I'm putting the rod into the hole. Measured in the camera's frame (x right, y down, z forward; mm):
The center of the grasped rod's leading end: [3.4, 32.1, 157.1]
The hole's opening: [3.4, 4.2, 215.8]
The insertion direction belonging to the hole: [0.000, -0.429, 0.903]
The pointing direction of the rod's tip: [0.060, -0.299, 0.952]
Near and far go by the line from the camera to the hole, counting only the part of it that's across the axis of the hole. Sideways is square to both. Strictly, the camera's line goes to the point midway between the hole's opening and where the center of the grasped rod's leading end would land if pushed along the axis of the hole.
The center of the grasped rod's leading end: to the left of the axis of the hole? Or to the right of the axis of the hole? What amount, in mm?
0.0 mm
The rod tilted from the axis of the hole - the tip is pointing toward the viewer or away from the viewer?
away
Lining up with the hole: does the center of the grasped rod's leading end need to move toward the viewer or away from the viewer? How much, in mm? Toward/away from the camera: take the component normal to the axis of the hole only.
0.0 mm
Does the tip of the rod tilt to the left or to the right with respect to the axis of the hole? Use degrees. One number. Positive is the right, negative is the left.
3
